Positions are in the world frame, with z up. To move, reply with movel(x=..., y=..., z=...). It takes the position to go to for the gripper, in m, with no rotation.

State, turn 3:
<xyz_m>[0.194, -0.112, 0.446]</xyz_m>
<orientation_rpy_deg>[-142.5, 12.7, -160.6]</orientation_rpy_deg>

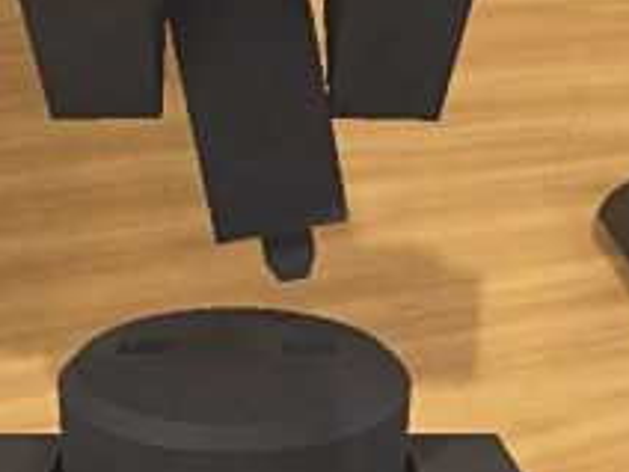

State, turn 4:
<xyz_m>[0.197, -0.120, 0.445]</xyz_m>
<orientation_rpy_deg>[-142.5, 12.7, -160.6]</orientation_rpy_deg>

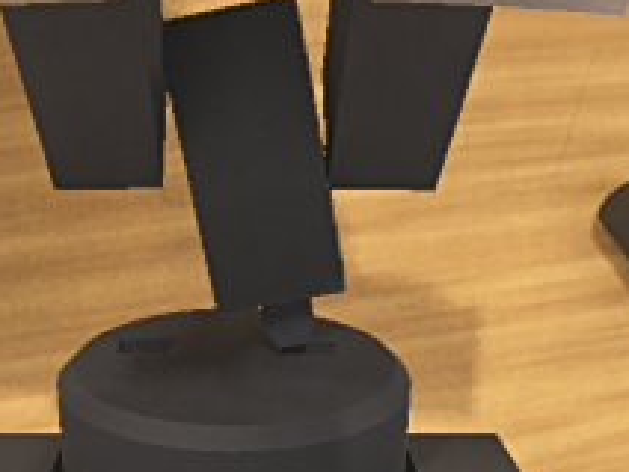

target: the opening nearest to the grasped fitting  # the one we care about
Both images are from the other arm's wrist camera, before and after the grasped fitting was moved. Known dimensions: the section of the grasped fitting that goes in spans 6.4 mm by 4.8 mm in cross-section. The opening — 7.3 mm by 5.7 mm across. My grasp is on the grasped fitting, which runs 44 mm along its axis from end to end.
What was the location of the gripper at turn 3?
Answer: [0.194, -0.112, 0.446]
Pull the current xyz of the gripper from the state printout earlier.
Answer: [0.197, -0.120, 0.445]
